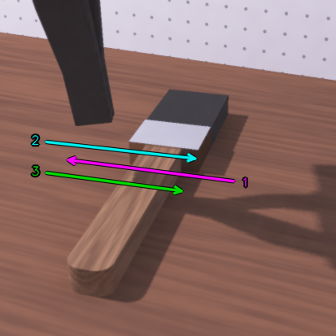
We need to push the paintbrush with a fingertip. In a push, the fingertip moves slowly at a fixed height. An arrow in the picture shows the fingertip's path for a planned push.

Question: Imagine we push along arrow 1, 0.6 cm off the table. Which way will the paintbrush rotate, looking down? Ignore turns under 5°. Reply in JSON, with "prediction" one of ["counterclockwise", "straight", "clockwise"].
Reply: {"prediction": "clockwise"}

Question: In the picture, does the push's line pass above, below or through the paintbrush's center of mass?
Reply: Below it

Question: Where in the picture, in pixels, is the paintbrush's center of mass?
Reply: (162, 159)

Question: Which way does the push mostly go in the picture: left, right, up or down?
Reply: left

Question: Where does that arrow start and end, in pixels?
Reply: From (233, 181) to (68, 159)
